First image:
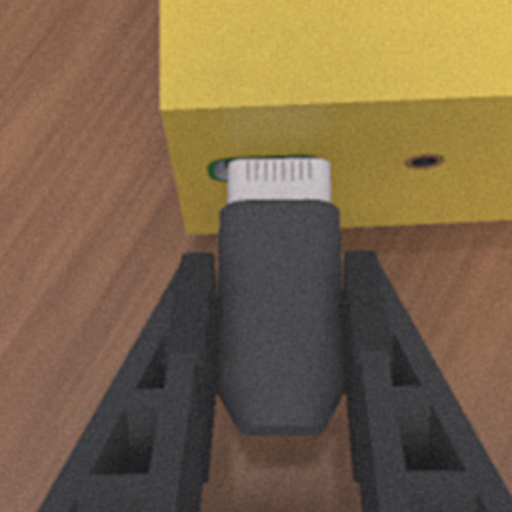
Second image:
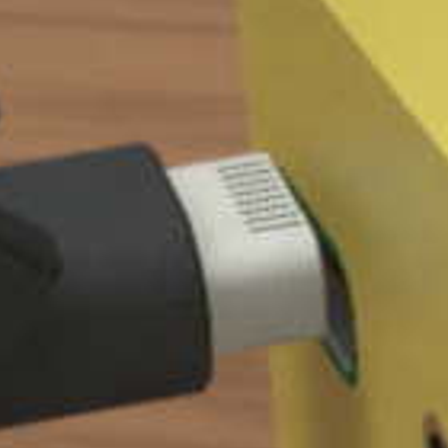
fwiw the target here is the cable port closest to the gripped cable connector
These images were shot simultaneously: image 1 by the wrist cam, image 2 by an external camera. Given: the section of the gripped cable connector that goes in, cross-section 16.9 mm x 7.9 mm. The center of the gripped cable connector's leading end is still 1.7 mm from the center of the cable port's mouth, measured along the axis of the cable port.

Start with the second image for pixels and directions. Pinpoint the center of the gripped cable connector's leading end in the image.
(295, 242)
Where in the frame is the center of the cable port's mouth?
(314, 275)
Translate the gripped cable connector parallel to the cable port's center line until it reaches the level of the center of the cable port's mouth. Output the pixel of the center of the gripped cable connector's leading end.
(320, 237)
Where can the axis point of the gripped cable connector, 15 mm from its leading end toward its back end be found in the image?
(79, 281)
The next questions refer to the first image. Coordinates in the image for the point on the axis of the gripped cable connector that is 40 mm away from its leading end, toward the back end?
(281, 411)
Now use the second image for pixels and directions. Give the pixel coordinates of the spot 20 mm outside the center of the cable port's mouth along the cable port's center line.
(32, 332)
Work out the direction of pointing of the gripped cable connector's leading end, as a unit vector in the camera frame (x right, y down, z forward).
[0.98, -0.17, 0.12]
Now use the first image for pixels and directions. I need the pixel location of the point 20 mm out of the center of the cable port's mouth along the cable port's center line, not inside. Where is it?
(269, 281)
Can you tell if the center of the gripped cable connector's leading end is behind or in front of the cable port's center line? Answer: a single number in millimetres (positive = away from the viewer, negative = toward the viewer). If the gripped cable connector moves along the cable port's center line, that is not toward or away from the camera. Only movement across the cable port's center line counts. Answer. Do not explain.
-4.0
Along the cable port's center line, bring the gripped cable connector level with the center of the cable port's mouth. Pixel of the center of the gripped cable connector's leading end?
(278, 158)
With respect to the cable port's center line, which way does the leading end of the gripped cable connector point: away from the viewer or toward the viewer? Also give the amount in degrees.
0°
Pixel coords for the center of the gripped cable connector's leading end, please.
(279, 167)
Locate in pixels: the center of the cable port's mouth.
(264, 168)
